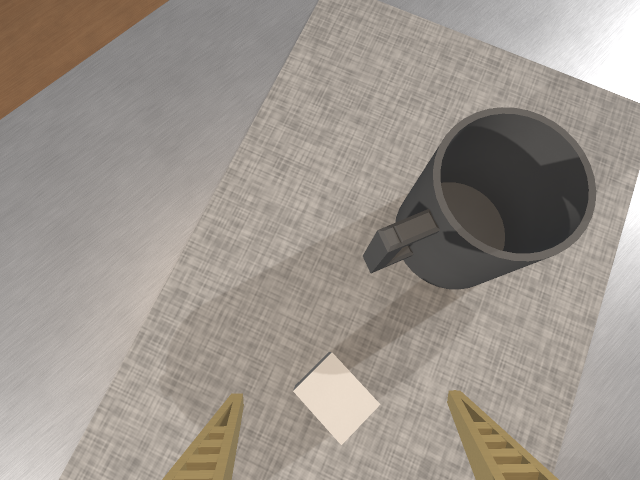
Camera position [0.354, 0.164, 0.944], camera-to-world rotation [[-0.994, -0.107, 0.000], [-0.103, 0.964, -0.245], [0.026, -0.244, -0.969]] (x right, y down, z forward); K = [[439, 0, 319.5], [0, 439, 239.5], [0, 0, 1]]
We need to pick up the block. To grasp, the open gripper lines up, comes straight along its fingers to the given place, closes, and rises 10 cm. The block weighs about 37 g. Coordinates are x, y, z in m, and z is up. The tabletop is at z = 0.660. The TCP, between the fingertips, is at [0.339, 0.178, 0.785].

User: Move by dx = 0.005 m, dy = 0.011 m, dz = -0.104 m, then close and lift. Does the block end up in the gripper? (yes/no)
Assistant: yes

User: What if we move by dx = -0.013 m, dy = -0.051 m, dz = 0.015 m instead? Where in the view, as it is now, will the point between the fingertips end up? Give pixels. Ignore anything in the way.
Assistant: [403, 247]

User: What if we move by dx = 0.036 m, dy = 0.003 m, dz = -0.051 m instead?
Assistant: [257, 384]
